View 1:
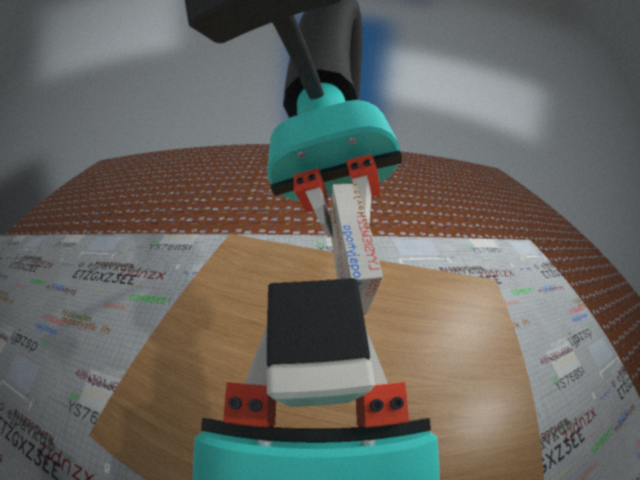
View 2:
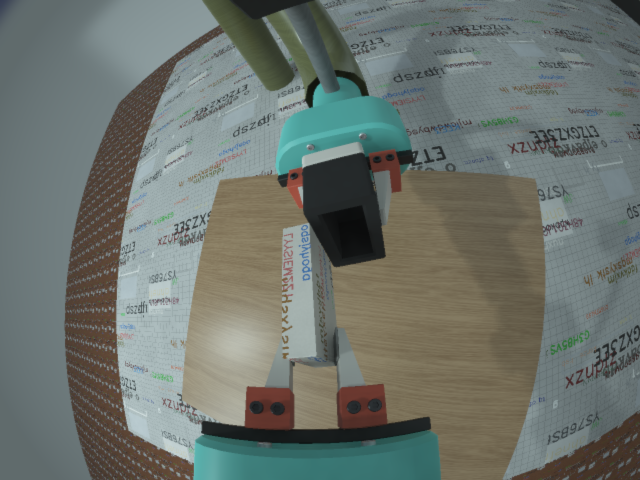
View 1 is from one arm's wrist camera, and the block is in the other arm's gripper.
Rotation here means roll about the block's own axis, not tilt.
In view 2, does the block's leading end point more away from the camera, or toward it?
Away

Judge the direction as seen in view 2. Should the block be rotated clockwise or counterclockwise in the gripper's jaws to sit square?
Clockwise
